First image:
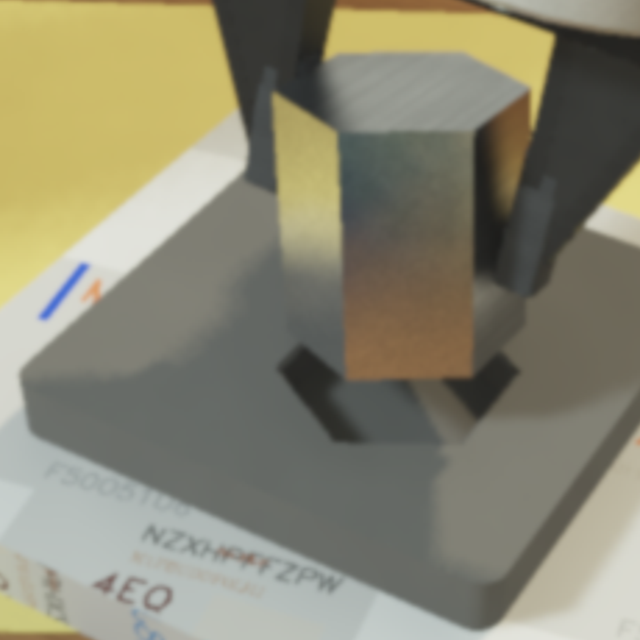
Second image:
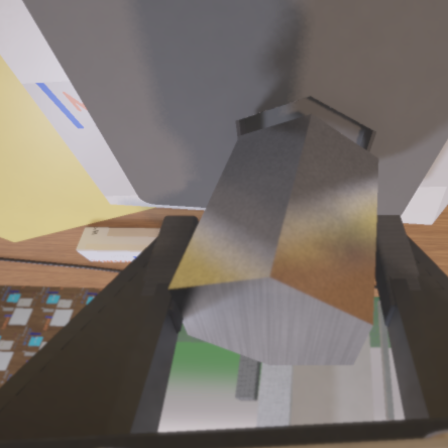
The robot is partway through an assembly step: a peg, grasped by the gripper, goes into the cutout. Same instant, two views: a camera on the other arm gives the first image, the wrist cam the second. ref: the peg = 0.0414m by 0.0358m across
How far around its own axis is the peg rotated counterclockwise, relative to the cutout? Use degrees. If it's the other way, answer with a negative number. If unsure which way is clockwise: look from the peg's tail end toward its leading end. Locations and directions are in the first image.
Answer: 1

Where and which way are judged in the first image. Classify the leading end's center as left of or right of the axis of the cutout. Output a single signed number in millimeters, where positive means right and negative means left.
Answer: 1.2

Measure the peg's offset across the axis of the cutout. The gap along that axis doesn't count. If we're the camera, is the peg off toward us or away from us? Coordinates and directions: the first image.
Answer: away from us

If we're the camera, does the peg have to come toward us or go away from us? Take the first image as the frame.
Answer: toward us

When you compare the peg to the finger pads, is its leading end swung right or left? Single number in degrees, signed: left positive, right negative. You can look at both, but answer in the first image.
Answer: -11

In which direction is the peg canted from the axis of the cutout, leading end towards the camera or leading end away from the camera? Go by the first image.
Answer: towards

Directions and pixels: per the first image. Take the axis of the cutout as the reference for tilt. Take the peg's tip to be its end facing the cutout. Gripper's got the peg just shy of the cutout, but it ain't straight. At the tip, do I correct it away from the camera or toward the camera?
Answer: Away

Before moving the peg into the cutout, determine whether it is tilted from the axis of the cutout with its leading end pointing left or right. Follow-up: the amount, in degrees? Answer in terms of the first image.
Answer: 2° right

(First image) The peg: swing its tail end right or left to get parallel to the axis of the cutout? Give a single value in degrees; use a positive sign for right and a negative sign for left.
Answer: 2
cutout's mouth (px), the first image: (398, 370)
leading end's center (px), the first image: (406, 327)
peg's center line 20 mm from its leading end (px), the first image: (404, 220)
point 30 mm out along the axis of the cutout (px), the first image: (402, 232)
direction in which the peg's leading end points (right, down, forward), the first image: [0.00, 0.83, 0.55]
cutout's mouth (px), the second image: (304, 151)
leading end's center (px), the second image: (305, 175)
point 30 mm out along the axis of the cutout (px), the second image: (299, 248)
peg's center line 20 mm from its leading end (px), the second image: (292, 234)
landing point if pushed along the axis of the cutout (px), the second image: (306, 149)
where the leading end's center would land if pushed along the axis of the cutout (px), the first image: (405, 367)

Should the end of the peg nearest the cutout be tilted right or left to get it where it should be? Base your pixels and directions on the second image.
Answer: left
